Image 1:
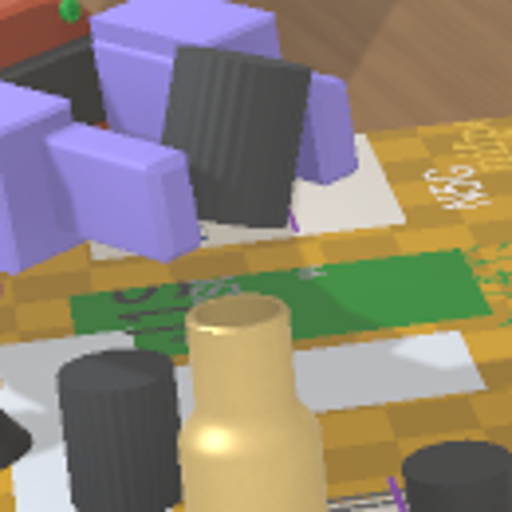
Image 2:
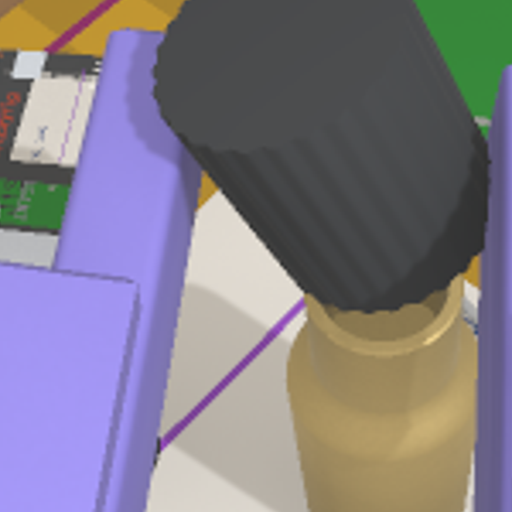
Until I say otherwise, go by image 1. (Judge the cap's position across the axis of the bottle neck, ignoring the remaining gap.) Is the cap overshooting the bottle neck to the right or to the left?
left
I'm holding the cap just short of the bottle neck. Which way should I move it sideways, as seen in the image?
Right.
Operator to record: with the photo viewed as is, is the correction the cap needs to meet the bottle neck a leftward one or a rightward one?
Rightward
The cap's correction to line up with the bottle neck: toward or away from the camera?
Toward
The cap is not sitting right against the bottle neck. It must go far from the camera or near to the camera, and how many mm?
Near to the camera, by 0.7 mm.
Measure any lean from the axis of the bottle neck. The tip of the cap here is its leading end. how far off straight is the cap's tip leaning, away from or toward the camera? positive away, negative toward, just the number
-12°
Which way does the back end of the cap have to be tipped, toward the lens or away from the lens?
Toward the lens
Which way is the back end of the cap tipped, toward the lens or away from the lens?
Away from the lens
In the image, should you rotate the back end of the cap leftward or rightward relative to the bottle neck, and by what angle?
Leftward, 15°
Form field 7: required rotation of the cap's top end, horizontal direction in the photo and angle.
Left, 15°
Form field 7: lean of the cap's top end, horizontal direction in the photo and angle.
Right, 15°
